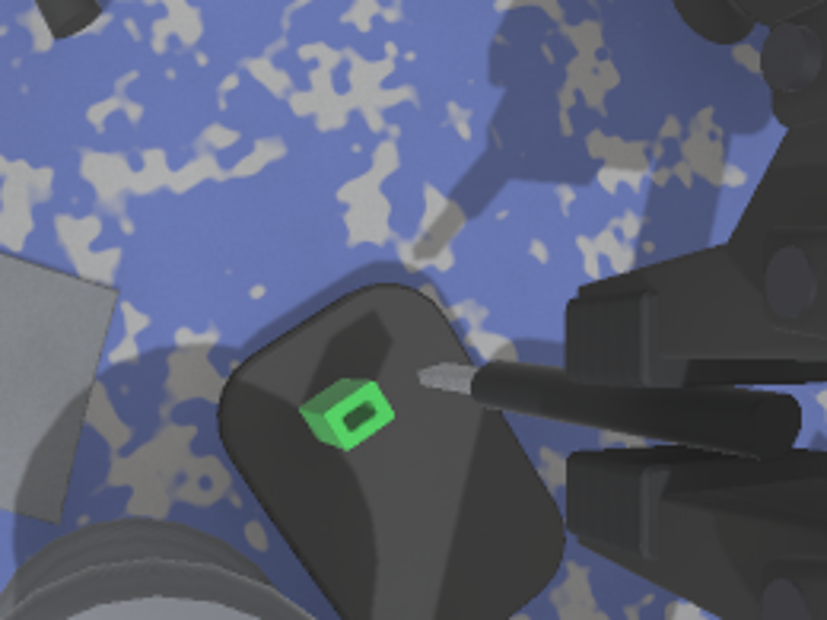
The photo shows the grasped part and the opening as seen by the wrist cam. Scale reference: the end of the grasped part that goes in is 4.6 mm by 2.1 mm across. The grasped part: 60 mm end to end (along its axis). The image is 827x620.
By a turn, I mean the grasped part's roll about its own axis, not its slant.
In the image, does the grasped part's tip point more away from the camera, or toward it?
away

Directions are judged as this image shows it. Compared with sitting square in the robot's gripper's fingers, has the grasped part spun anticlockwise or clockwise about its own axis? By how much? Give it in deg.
13.9° anticlockwise

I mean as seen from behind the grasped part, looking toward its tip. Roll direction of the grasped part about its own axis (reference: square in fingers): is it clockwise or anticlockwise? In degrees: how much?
13.9° anticlockwise

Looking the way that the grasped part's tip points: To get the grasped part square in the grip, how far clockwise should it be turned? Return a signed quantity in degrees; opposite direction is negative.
13.9
